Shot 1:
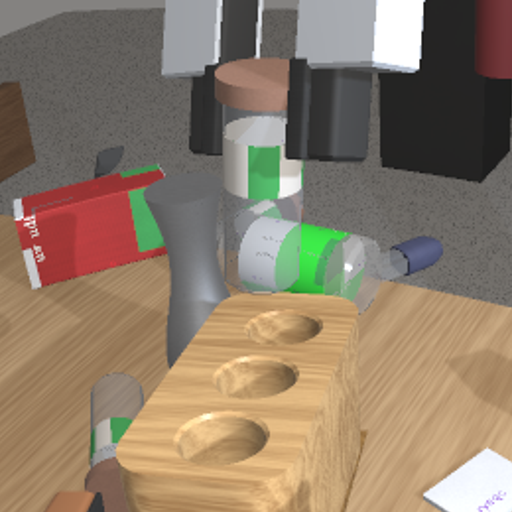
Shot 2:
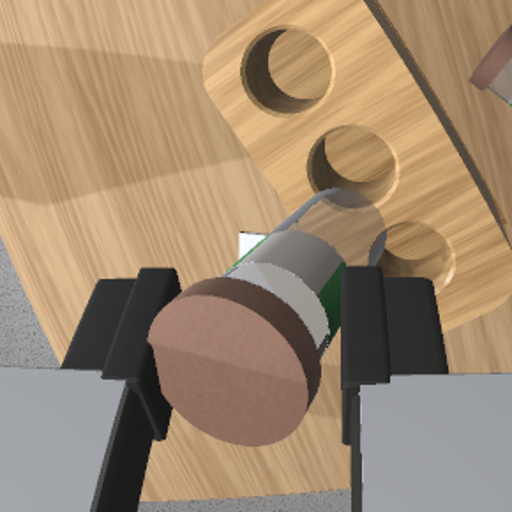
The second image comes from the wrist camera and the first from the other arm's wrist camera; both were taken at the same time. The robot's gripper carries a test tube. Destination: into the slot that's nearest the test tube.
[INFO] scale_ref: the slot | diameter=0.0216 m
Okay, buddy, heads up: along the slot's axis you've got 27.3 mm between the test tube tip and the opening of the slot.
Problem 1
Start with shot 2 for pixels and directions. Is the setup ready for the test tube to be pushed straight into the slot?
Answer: Not yet. Tilt the test tube's tail end 10 degrees right, pivoting on its tip. Move the test tube 2.2 mm left and 4.9 mm closer to the camera. Then guide it straight in.
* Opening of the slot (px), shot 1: [255, 376]
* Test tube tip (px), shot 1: [261, 276]
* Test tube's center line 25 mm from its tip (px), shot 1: [262, 190]
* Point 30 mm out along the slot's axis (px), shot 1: [246, 274]
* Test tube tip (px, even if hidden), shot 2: [342, 230]
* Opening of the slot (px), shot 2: [352, 170]
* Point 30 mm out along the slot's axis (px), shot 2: [338, 211]
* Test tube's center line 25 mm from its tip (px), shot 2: [302, 279]
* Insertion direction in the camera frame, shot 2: [0.12, -0.49, 0.86]
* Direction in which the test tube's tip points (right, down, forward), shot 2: [0.28, -0.44, 0.85]
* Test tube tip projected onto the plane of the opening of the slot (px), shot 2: [355, 190]
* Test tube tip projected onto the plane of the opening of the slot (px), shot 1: [268, 367]
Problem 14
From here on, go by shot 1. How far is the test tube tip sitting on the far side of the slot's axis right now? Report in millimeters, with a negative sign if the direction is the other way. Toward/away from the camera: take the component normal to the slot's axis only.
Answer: 3.8
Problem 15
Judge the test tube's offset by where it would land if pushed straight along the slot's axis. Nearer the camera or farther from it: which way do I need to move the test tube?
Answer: Nearer the camera.
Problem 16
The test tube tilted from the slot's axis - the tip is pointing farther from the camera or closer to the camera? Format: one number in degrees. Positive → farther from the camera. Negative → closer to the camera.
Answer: 9
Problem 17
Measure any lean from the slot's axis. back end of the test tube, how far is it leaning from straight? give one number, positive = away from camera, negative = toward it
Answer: -9°
